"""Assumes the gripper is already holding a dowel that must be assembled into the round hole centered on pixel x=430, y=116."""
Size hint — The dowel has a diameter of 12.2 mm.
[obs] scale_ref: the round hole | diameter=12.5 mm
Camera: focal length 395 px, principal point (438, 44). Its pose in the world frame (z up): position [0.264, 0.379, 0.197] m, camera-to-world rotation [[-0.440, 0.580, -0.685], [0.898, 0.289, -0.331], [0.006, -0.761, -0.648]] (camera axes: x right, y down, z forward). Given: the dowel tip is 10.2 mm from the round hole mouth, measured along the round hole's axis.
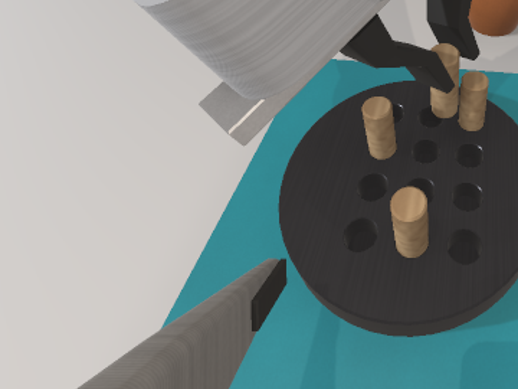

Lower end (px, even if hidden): (444, 107)
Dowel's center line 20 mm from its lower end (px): (444, 82)
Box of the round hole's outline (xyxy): [418, 106, 443, 127]
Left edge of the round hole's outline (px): (418, 116)
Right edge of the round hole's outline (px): (443, 116)
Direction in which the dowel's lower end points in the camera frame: [0.01, 0.66, 0.75]
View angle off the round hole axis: 39 degrees
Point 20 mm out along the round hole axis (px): (430, 88)
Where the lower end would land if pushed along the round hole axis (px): (444, 121)
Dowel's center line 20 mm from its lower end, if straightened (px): (445, 77)
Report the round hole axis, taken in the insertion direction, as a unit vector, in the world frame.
[0.00, 0.00, -1.00]
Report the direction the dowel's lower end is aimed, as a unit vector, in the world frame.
[-0.14, -0.04, -0.99]
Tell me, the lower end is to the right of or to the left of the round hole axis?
Right
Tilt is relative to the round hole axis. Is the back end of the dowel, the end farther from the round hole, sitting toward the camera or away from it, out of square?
Toward the camera
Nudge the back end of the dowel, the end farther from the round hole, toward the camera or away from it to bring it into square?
Away from it
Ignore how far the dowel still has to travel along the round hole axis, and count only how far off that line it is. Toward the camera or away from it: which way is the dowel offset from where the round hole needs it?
Toward
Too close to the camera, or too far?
Too close.
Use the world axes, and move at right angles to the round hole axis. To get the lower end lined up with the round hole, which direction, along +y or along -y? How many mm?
7.2 mm -y
